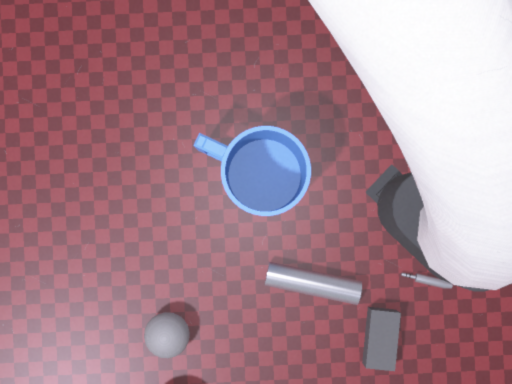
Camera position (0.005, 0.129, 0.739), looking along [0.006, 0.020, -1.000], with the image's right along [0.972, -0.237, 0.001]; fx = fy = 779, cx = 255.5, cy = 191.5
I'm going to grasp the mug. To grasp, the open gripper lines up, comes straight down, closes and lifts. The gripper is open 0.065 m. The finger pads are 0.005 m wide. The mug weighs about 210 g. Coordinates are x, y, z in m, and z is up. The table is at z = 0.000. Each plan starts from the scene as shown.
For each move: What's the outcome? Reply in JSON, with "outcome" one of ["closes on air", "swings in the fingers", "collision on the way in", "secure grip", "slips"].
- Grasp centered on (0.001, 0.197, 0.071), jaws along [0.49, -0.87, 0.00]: {"outcome": "secure grip"}
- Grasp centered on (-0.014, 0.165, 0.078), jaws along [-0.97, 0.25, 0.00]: {"outcome": "secure grip"}
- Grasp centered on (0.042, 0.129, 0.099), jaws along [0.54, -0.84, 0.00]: {"outcome": "closes on air"}
